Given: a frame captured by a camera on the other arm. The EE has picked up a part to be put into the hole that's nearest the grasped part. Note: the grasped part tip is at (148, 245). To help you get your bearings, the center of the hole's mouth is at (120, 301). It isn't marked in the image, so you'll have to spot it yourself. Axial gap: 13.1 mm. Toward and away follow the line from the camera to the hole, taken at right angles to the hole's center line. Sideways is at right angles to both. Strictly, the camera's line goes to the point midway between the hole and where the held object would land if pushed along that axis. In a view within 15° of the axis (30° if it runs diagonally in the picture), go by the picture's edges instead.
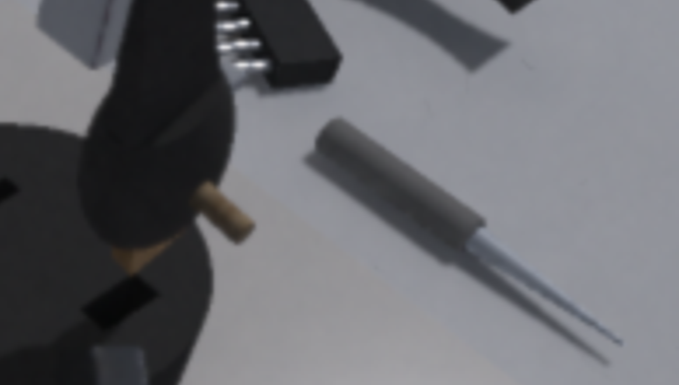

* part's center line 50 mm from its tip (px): (163, 73)
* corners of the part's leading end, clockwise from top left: (113, 257), (164, 215), (182, 232), (131, 274)
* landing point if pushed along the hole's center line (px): (130, 296)

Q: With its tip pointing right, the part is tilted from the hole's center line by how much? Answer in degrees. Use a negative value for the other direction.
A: +6

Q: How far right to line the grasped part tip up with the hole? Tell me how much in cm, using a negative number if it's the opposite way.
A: -0.1

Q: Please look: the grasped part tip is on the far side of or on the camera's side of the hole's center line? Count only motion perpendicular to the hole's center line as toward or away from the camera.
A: far side

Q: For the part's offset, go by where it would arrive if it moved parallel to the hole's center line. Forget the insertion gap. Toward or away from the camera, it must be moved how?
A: Toward the camera

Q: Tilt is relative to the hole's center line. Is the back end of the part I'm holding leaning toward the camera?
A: Yes.

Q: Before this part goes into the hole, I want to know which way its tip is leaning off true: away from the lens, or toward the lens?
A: Away from the lens
